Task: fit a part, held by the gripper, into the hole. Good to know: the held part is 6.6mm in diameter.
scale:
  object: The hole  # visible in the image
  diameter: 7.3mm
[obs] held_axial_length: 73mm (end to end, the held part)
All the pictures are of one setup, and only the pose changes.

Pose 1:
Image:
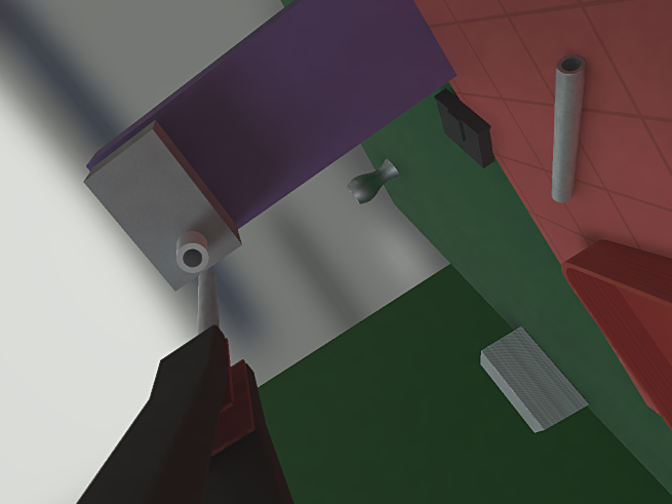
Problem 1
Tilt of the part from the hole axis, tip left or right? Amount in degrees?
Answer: right, 1.8°

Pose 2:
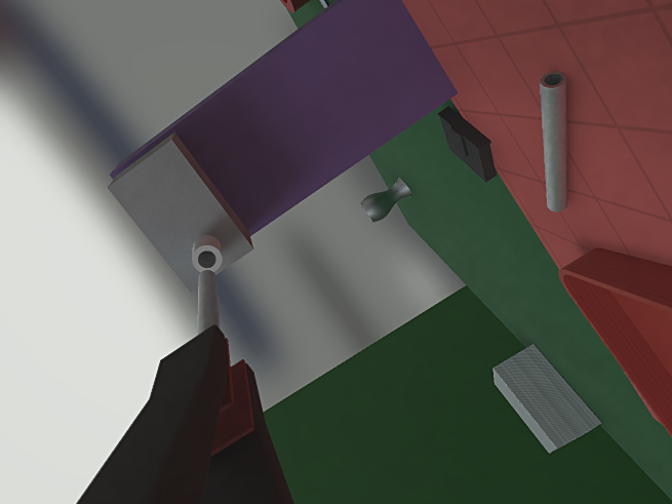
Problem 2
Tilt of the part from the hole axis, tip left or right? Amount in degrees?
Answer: 0.0°

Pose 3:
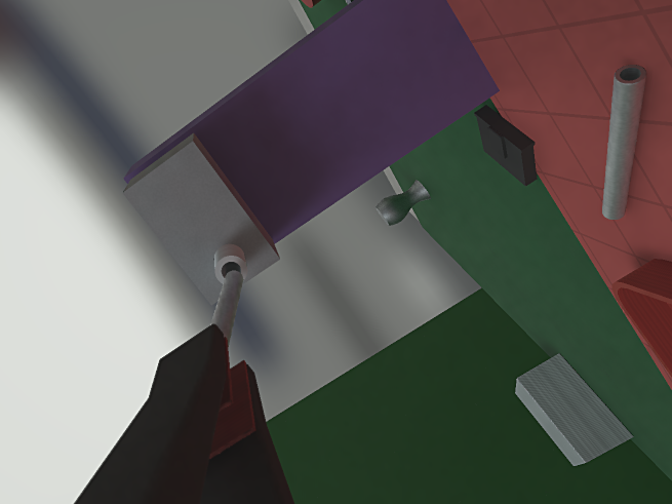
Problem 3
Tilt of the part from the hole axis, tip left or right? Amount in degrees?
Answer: right, 9.0°

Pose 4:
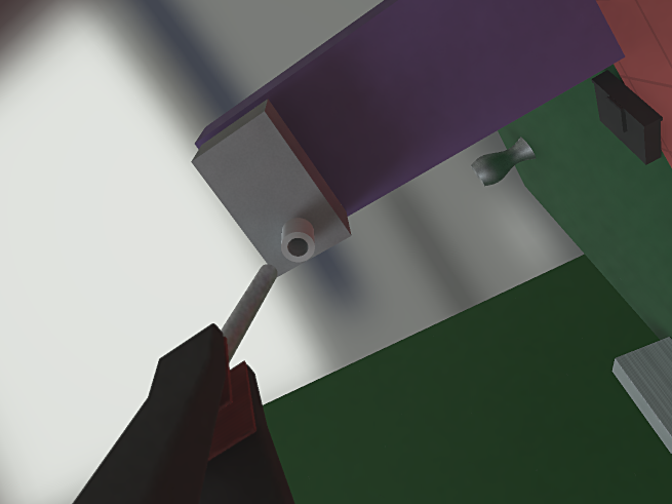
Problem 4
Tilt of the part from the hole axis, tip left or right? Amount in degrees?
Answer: right, 11.4°
